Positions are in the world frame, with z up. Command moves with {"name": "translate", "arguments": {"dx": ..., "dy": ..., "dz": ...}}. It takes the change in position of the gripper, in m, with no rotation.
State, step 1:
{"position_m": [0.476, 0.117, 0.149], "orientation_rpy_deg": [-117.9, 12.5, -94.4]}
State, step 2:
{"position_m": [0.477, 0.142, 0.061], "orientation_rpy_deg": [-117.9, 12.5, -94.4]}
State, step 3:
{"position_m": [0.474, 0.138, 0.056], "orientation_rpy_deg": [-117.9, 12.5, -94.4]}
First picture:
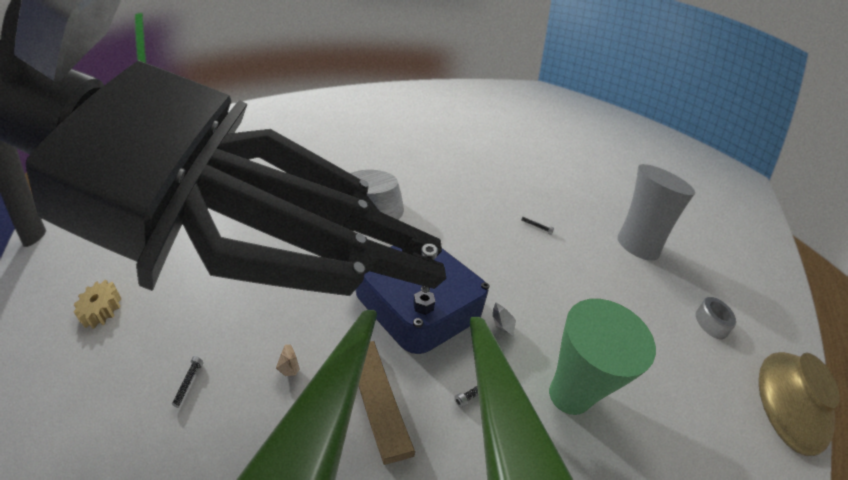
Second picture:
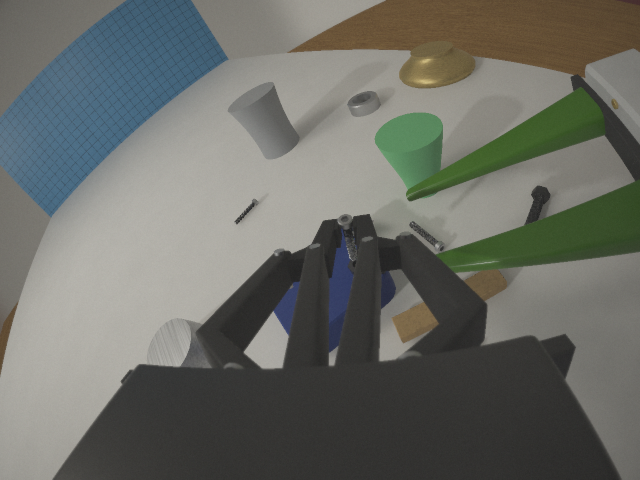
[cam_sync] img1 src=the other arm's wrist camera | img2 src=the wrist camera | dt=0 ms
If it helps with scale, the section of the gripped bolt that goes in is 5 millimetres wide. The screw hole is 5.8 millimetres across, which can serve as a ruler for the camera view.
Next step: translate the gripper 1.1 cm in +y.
{"name": "translate", "arguments": {"dx": 0.000, "dy": 0.011, "dz": 0.000}}
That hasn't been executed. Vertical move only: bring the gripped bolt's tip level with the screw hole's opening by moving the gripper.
{"name": "translate", "arguments": {"dx": 0.000, "dy": 0.000, "dz": -0.007}}
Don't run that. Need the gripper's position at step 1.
[0.476, 0.117, 0.149]
